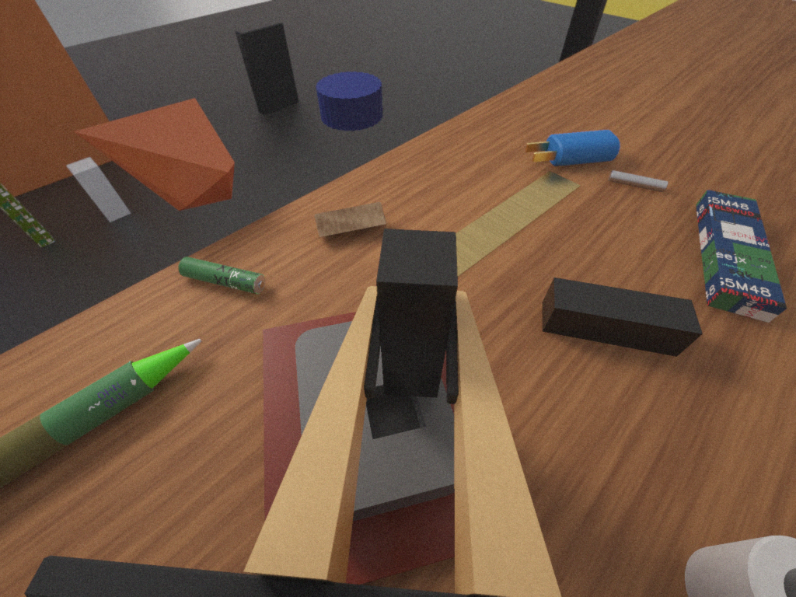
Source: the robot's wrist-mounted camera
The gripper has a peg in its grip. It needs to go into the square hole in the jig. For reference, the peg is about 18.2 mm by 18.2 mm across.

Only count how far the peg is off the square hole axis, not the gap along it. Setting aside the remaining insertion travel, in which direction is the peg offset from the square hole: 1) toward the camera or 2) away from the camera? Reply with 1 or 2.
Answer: 2
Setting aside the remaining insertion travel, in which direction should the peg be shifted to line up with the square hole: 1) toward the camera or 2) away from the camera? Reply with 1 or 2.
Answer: 1
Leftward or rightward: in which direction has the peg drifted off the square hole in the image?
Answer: Rightward
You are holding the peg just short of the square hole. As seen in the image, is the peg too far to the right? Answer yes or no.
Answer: Yes
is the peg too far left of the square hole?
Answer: no
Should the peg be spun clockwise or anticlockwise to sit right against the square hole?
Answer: anticlockwise
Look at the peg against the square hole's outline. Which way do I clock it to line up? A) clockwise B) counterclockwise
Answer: B
